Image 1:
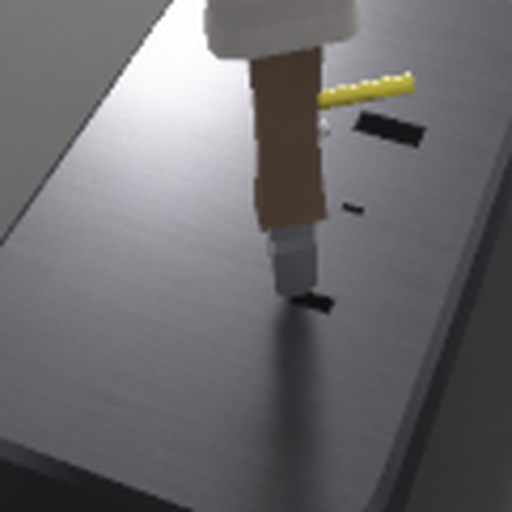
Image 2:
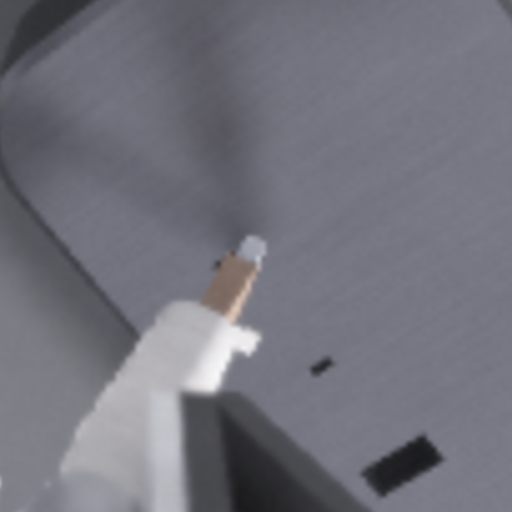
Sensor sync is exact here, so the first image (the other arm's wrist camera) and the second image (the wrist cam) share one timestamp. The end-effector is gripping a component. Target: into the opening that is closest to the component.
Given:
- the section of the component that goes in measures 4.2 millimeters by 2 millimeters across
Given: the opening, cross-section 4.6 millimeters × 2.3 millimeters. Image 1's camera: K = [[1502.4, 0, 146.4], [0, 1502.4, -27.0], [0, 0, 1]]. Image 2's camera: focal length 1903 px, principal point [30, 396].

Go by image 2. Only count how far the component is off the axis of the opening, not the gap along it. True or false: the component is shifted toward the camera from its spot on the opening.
True
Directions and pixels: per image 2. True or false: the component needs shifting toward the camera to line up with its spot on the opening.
False
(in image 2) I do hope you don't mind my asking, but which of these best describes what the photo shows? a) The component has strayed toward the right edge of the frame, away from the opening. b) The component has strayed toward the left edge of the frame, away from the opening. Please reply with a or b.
a
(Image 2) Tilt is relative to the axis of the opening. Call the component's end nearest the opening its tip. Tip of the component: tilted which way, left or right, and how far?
8° to the right
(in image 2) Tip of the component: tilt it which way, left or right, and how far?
8° to the left
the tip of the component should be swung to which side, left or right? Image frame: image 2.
left
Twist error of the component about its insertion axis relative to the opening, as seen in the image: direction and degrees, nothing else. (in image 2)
counterclockwise 32°
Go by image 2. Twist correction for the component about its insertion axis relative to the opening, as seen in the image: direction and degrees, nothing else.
clockwise 32°
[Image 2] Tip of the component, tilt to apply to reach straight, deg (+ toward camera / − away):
12°
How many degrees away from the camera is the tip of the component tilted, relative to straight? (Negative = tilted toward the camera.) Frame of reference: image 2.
12°
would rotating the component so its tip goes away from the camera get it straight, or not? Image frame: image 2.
no
